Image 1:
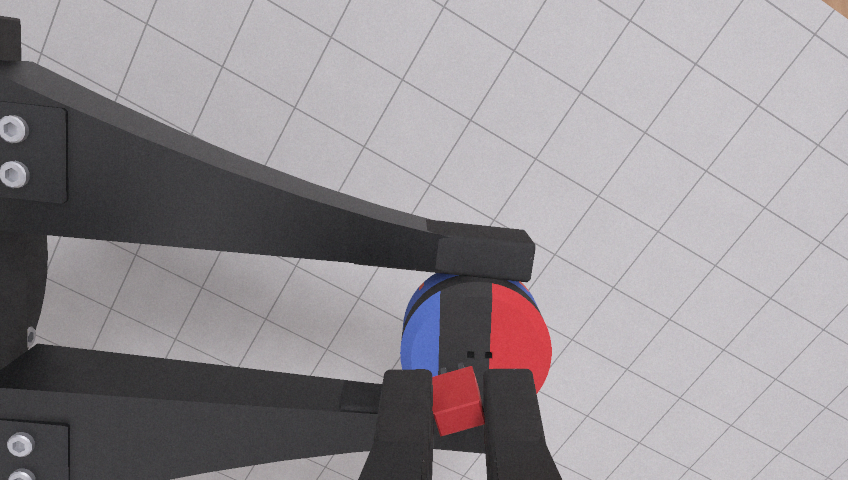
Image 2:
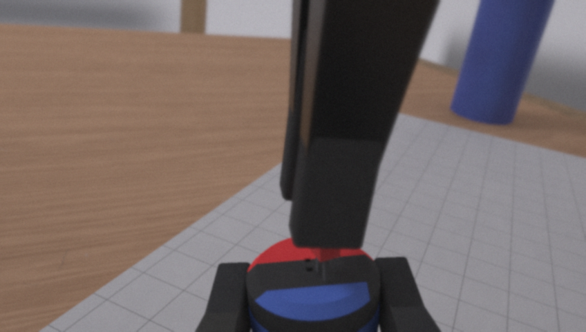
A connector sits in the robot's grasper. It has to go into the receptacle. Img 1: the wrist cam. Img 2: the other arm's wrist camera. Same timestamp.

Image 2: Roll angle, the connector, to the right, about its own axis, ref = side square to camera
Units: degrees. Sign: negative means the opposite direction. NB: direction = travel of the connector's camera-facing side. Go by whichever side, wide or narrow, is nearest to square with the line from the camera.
+24.5
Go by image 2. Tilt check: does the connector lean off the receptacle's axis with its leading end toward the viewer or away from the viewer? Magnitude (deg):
toward, 1.8°
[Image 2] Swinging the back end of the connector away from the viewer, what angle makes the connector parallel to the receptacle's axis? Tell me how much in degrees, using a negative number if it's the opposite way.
-1.8
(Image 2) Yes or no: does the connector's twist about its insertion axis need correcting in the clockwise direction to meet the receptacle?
Yes
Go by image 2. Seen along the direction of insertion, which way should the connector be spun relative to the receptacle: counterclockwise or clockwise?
It should be spun clockwise.
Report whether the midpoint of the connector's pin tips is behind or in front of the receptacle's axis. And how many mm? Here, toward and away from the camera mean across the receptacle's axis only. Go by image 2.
in front, 5.0 mm
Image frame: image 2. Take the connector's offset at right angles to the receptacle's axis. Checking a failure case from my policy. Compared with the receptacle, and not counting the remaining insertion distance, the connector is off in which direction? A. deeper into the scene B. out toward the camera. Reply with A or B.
B
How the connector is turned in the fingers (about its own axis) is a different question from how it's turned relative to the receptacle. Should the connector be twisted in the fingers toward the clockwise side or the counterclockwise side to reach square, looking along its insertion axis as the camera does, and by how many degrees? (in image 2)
the clockwise side, 15.0 degrees
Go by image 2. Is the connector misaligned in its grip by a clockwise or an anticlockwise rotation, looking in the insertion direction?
Anticlockwise
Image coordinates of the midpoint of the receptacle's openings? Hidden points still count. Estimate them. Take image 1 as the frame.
(479, 355)
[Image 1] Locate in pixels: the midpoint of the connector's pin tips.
(452, 367)
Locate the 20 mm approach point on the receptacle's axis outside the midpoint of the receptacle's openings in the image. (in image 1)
(488, 403)
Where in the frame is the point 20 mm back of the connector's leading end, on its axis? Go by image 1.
(459, 418)
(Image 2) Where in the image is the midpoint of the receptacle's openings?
(308, 264)
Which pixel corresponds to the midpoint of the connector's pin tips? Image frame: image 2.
(322, 275)
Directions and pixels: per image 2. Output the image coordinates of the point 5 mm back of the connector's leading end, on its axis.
(322, 255)
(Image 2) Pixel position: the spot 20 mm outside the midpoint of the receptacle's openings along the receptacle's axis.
(305, 184)
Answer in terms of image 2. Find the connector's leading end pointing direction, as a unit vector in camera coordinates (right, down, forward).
[0.05, 0.92, 0.38]
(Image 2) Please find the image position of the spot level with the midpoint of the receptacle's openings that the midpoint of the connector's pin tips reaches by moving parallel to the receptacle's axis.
(322, 277)
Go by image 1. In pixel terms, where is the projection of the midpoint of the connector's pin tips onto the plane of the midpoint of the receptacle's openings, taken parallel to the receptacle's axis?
(452, 366)
